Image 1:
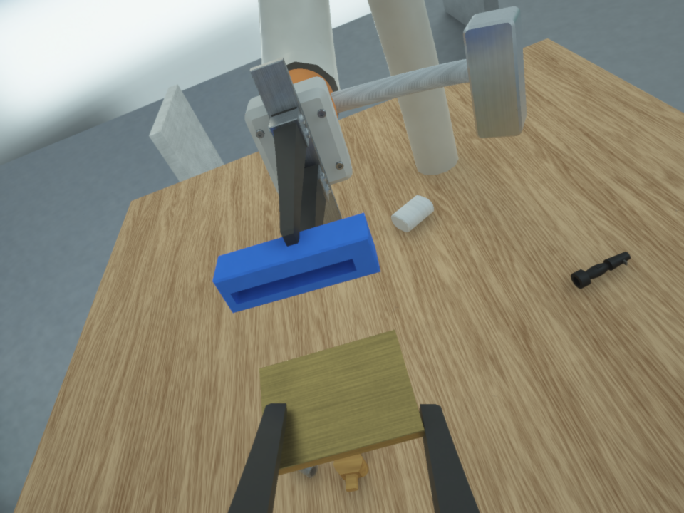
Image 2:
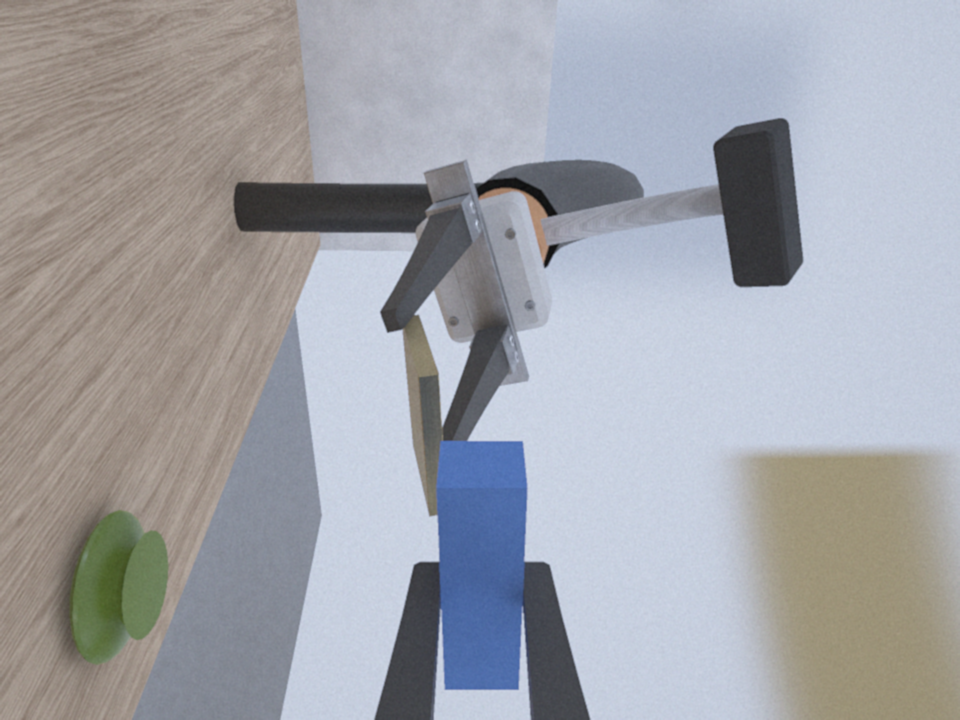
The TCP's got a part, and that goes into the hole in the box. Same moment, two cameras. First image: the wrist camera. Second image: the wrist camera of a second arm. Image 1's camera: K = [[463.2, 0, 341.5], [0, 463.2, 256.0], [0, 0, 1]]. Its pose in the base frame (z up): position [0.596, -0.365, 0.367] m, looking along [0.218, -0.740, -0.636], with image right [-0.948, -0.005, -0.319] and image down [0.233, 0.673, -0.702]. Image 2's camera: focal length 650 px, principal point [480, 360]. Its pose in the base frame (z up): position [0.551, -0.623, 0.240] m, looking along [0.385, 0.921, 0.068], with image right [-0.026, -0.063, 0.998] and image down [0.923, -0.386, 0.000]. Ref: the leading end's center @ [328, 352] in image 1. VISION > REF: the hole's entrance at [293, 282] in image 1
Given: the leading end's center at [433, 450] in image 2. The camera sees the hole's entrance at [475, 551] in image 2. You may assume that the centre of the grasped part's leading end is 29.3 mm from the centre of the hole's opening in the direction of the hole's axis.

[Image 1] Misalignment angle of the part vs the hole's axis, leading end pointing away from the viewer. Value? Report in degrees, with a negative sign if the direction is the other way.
-12

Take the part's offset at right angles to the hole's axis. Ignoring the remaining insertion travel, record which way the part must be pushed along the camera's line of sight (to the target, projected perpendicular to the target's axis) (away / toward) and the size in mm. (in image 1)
Toward, 8.1 mm

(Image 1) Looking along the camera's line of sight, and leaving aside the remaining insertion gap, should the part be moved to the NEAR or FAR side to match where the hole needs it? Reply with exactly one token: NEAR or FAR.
NEAR
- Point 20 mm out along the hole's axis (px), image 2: [475, 498]

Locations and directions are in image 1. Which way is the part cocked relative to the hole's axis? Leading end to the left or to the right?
Left

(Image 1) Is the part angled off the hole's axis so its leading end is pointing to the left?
Yes

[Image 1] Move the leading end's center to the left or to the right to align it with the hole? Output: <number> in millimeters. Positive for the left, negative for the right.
12.6
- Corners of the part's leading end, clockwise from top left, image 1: [259, 368], [394, 329], [397, 336], [264, 374]

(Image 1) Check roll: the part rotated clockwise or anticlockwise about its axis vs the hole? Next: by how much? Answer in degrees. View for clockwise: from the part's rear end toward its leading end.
1° clockwise
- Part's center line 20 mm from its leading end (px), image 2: [423, 410]
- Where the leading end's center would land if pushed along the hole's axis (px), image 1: [325, 296]
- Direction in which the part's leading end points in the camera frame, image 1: [-0.17, -0.75, 0.64]
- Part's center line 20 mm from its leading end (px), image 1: [337, 405]
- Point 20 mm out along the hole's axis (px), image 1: [292, 318]

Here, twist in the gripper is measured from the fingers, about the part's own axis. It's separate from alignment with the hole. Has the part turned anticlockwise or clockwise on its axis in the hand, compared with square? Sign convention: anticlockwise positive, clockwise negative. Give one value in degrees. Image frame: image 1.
13
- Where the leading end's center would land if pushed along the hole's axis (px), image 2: [426, 522]
